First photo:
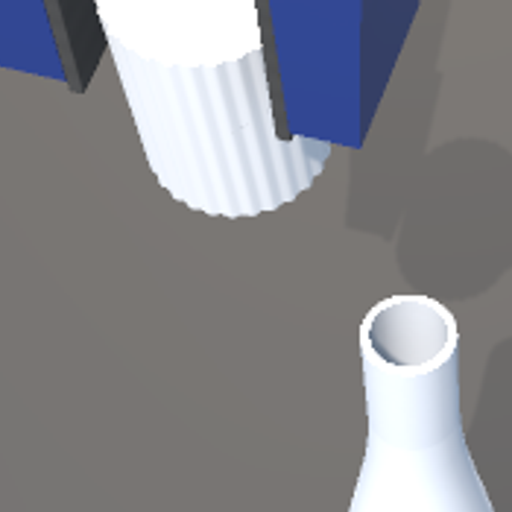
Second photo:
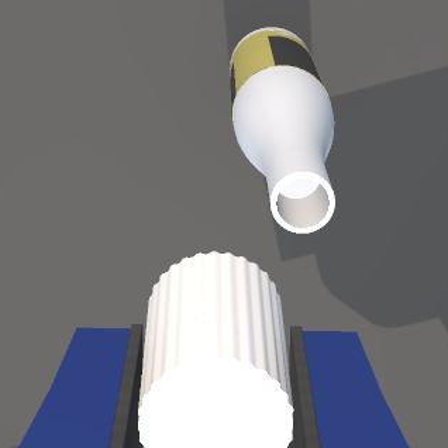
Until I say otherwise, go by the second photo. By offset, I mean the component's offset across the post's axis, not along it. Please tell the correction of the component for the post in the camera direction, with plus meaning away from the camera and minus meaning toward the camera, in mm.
-2.1 mm

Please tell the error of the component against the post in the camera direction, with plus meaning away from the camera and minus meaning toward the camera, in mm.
+2.1 mm

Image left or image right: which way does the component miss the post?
Image left

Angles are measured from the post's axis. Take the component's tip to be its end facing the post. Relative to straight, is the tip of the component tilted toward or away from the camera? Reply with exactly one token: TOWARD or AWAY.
TOWARD
